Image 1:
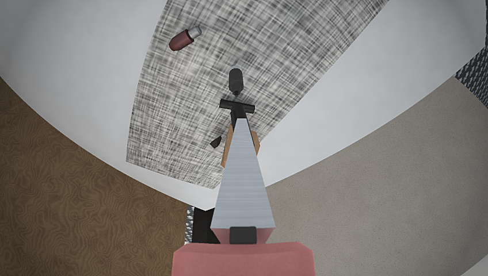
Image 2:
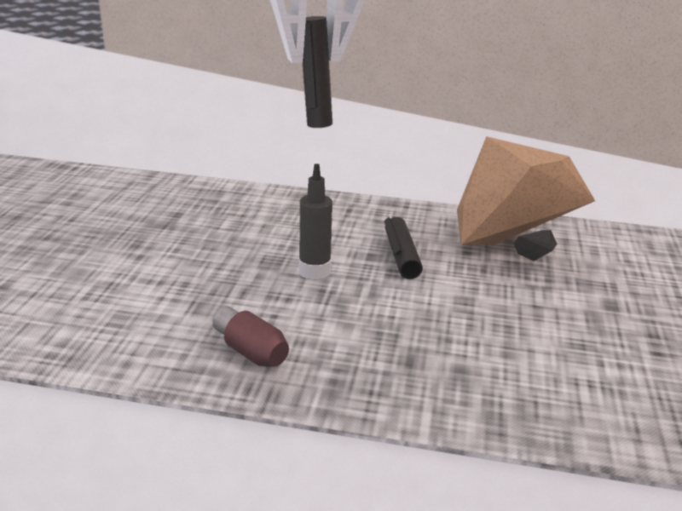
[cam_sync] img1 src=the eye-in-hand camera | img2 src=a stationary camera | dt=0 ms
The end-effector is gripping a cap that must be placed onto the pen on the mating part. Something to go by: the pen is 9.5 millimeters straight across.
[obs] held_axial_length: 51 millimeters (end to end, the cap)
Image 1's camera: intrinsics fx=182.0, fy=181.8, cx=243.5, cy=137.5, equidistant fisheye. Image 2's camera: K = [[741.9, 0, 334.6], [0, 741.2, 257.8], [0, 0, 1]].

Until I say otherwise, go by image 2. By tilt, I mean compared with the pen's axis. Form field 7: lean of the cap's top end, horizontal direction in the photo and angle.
Left, 5°
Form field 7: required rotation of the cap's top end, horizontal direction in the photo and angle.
Right, 5°
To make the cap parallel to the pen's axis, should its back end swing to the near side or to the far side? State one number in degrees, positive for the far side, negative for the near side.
-4
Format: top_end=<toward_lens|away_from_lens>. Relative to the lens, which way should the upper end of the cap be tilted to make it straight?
top_end=toward_lens
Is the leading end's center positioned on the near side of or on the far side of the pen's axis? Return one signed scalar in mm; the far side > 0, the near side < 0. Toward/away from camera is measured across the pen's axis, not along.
1.0
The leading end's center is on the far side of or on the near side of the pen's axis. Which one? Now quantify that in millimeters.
far side, 1.0 mm
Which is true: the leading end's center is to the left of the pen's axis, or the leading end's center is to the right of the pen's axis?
right
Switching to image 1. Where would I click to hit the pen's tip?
(236, 96)
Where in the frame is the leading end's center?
(237, 109)
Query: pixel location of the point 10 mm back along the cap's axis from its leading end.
(238, 115)
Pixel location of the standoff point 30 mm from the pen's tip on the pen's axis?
(237, 114)
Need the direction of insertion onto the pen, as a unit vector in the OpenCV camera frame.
[-0.05, -0.71, 0.70]
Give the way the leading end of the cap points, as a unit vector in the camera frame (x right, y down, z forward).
[-0.15, -0.66, 0.73]
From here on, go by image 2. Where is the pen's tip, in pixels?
(316, 164)
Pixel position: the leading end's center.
(319, 124)
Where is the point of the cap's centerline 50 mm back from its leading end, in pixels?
(312, 19)
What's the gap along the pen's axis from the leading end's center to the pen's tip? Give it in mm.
20.7 mm
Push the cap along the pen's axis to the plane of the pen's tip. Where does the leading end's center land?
(319, 163)
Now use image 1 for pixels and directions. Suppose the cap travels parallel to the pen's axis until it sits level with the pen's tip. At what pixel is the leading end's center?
(237, 97)
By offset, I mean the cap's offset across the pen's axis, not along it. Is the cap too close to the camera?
No.
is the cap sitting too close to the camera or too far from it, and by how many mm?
too far from the camera, 1.5 mm
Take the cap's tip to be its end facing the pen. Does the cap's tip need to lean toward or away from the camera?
It needs to lean toward the camera.
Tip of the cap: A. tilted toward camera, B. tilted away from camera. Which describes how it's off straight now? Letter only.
B
